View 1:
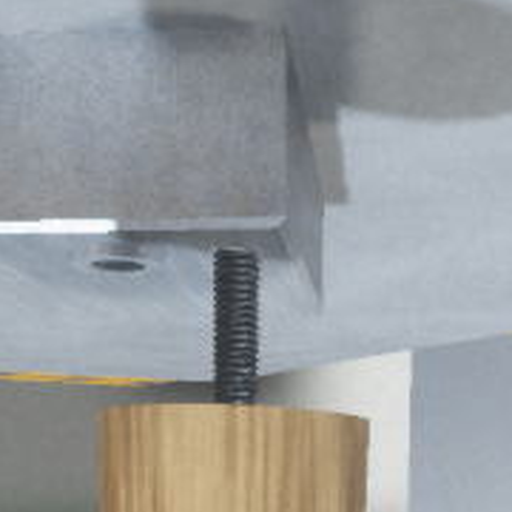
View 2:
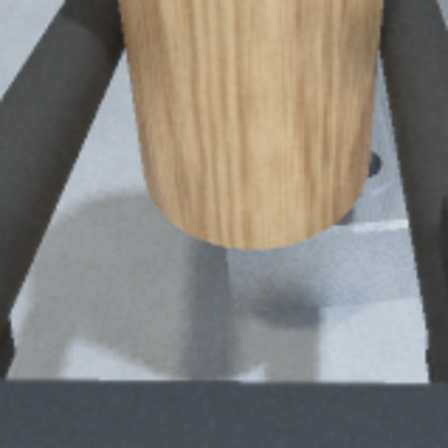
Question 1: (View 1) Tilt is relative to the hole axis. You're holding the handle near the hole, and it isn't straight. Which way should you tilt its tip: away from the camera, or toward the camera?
toward
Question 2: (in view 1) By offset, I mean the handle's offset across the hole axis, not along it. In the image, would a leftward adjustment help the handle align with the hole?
Yes
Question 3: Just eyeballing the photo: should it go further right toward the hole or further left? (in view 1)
It should go further left.
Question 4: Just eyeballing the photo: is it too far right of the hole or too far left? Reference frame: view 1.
It's too far right.
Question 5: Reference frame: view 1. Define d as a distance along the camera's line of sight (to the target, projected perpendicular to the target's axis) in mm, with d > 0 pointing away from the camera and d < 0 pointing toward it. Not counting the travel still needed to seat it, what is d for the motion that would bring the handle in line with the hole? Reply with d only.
19.0
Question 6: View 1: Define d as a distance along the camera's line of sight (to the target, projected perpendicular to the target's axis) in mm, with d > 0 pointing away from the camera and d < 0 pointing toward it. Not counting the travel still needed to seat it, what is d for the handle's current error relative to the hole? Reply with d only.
-19.0
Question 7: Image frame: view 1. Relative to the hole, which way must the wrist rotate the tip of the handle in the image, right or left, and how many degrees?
Left, 1.7 degrees
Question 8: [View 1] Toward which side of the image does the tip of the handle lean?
Right
